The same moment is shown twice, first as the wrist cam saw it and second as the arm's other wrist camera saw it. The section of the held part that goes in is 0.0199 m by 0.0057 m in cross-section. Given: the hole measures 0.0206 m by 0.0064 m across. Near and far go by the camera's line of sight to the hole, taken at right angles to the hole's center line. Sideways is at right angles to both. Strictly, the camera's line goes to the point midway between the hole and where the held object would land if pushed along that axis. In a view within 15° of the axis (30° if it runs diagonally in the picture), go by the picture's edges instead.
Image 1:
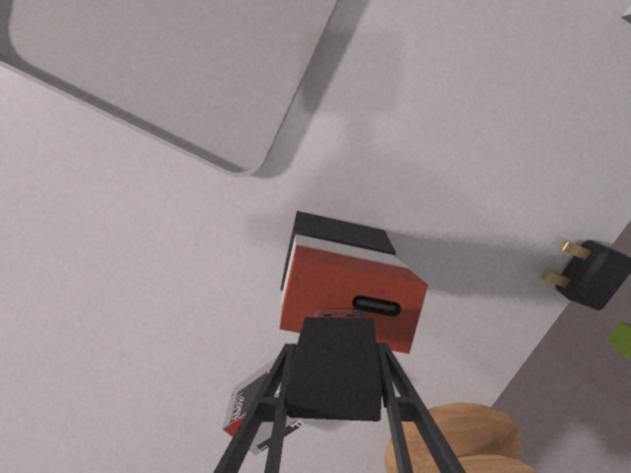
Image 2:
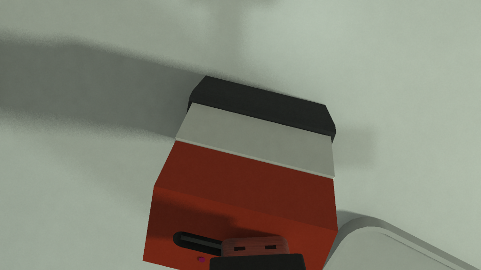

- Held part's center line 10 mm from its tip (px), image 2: (256, 266)
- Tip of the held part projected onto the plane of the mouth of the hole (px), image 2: (254, 240)
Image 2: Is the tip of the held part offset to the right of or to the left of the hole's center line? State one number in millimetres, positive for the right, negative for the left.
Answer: 14.4
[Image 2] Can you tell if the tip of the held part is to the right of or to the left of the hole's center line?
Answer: Right
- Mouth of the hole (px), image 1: (376, 306)
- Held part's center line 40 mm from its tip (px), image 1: (334, 379)
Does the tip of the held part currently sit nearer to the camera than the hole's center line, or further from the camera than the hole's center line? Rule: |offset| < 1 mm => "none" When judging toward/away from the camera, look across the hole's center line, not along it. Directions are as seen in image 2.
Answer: Nearer
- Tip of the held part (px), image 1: (339, 315)
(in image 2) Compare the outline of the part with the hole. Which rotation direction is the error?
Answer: Counterclockwise
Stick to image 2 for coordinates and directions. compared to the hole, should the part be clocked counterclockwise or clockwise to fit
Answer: clockwise
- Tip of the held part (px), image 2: (254, 244)
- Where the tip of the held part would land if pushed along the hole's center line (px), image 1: (339, 314)
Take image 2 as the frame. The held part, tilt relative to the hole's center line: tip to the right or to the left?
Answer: Left
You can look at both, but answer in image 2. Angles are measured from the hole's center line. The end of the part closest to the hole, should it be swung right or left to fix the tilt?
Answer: It should be swung right.
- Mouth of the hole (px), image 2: (205, 245)
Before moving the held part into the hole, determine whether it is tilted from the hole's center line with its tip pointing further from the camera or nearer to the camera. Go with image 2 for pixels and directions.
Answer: Further
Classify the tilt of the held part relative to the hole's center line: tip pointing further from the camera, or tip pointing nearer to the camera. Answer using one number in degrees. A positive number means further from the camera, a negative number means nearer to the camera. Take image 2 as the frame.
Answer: 7
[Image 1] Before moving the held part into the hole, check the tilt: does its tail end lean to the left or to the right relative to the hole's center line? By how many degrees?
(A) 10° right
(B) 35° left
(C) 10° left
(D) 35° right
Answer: C
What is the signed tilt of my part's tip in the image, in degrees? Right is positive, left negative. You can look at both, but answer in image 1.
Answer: 10°
